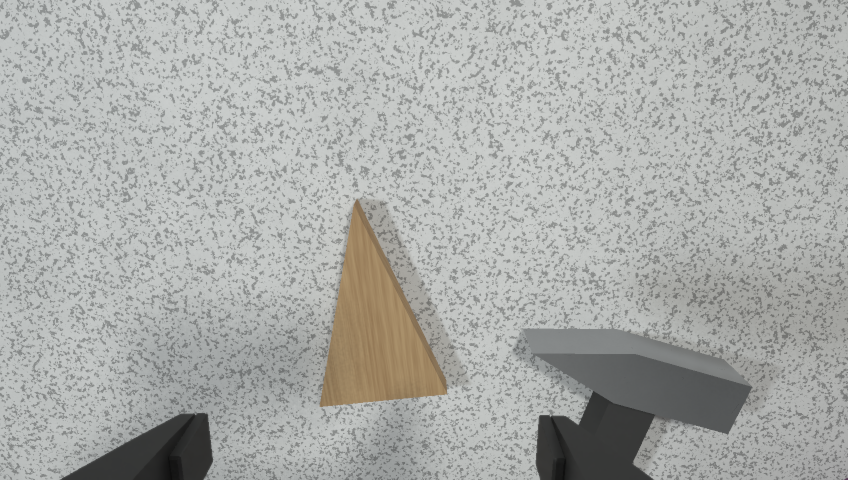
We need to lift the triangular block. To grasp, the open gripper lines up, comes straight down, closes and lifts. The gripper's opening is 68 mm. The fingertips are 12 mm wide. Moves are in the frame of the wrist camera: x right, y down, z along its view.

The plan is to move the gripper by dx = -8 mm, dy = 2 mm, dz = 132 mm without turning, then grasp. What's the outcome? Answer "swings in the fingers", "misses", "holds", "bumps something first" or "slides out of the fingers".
holds
